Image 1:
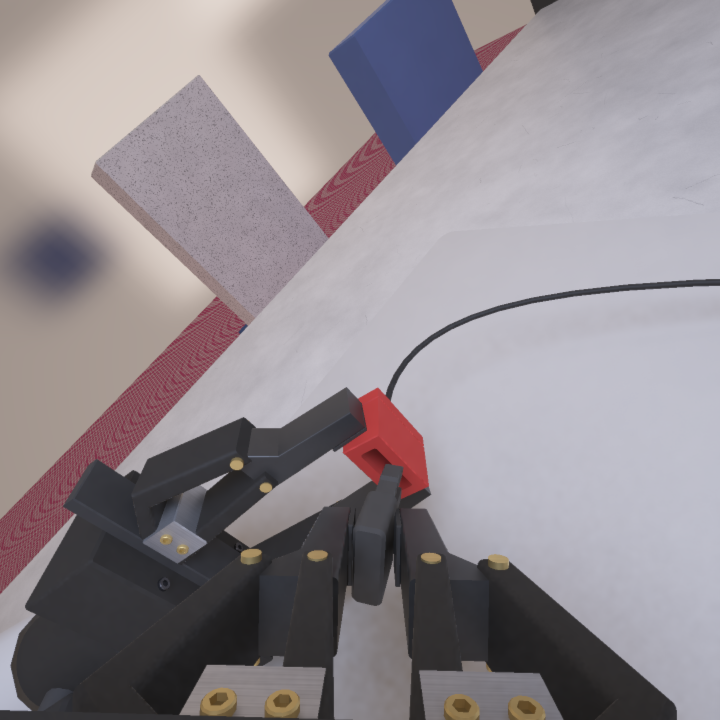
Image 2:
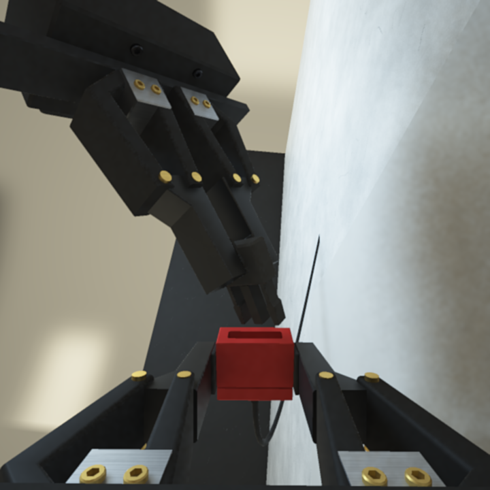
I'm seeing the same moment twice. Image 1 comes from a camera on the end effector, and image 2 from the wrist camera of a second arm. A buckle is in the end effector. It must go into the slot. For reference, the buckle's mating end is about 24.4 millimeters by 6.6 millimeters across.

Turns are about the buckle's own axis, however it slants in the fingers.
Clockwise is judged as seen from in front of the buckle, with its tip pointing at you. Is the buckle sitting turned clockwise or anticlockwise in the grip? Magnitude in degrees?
2° anticlockwise
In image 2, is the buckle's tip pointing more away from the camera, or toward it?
away
